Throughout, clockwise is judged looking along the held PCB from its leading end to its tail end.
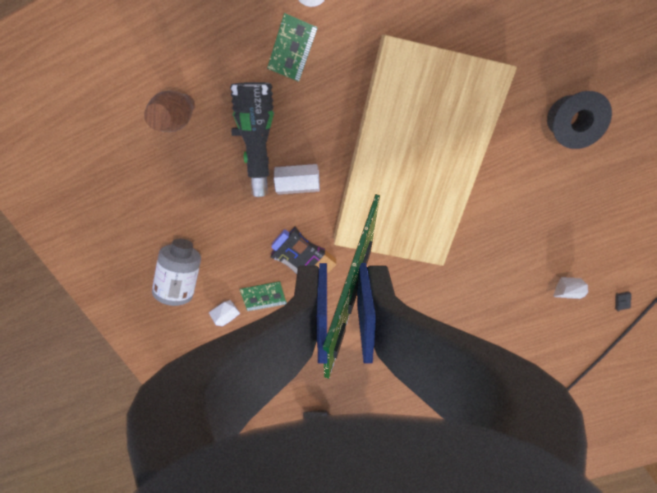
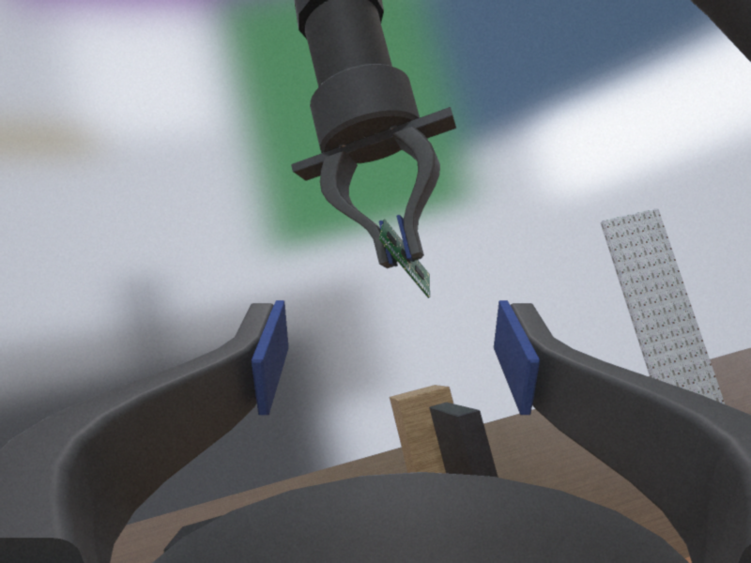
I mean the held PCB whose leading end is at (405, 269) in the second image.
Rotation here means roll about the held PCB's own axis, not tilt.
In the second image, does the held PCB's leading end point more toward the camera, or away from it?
Toward
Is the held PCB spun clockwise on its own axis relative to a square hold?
No
